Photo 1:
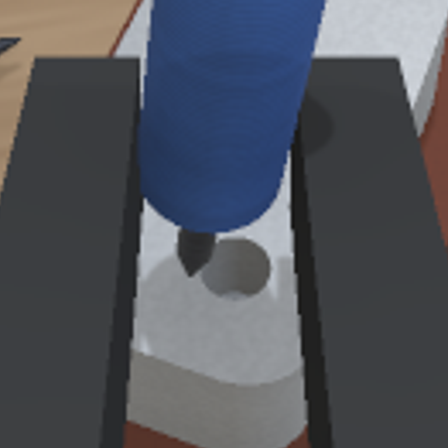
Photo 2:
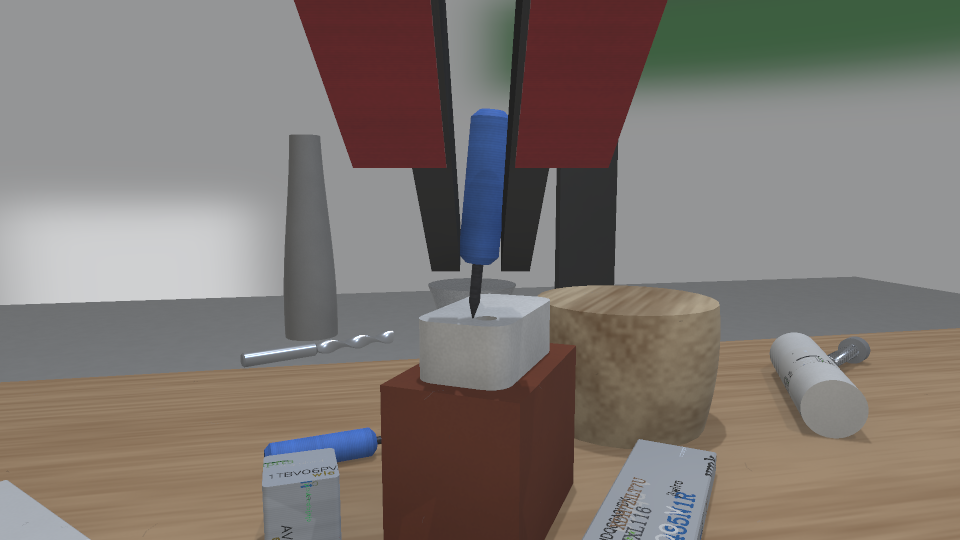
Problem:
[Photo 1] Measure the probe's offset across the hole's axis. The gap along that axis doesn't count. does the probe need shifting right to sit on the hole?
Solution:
yes
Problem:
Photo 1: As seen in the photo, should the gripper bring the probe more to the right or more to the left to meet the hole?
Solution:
It should bring it more to the right.
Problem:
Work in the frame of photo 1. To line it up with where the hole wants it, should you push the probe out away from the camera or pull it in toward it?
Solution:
Push out
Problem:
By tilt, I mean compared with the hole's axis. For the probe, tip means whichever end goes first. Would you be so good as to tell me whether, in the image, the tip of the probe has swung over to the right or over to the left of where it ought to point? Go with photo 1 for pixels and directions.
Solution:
It has swung 5° over to the left.
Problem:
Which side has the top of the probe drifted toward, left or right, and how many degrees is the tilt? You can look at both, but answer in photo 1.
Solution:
Right, 5°
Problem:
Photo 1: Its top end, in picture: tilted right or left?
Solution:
right
